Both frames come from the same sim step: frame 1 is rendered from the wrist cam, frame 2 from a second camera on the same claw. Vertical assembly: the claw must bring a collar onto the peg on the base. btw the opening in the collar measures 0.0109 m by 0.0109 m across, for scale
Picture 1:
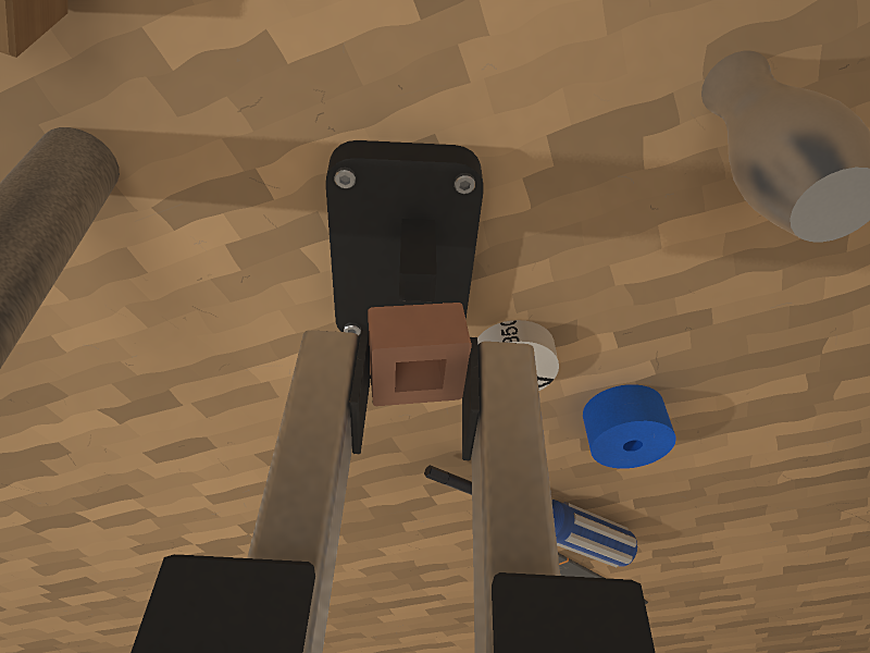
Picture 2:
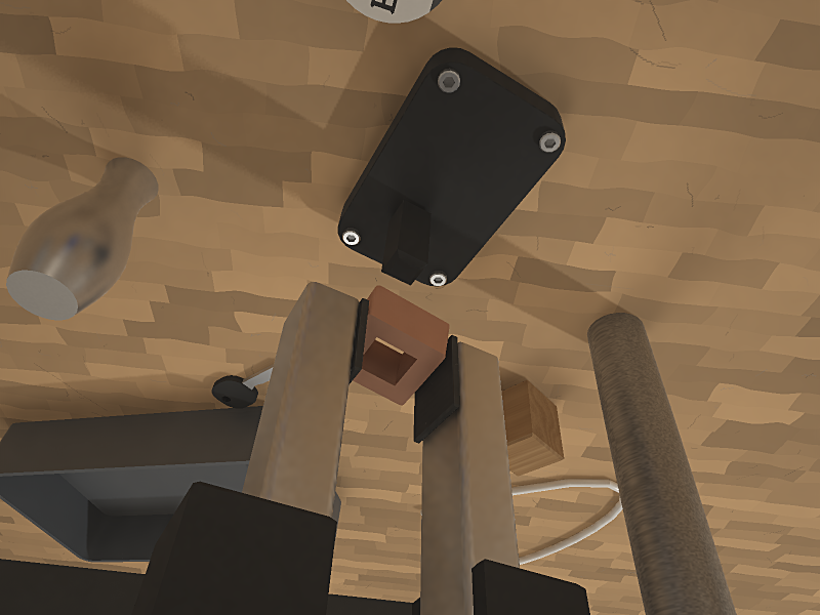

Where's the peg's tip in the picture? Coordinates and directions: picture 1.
[417, 291]
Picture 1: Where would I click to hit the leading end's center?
[413, 334]
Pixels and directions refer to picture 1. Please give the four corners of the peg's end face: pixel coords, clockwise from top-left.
[404, 281], [430, 282], [429, 301], [404, 300]
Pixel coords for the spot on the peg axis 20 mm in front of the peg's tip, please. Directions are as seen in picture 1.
[417, 348]
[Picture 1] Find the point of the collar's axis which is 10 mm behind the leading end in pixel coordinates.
[419, 369]
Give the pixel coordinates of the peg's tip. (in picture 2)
[403, 271]
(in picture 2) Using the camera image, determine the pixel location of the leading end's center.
[394, 331]
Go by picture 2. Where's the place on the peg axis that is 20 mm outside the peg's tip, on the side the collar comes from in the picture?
[398, 323]
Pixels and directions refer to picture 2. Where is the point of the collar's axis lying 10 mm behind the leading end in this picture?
[387, 357]
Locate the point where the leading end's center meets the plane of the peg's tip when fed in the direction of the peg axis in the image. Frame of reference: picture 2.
[400, 281]
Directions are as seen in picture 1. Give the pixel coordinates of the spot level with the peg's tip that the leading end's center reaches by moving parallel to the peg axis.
[414, 280]
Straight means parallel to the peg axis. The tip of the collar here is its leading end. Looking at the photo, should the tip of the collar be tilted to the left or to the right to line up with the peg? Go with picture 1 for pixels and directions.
To the right.
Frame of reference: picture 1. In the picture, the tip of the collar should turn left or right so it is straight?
right
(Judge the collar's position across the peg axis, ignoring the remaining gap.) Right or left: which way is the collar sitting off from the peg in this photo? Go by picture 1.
left
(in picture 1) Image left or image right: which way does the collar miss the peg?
Image left
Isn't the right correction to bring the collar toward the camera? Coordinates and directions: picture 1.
No
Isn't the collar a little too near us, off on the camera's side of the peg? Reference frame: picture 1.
Yes
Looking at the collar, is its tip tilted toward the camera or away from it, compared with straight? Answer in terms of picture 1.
toward
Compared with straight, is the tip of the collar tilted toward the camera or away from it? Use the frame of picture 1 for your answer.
The tip is tilted 4° toward the camera.
